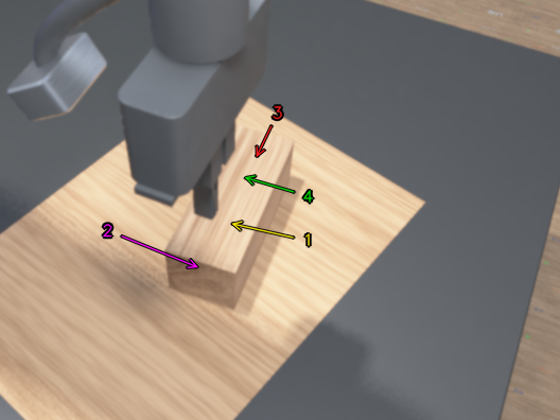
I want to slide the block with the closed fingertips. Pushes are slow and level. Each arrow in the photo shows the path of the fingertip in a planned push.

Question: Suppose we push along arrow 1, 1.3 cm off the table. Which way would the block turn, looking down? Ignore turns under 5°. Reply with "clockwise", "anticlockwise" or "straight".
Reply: straight
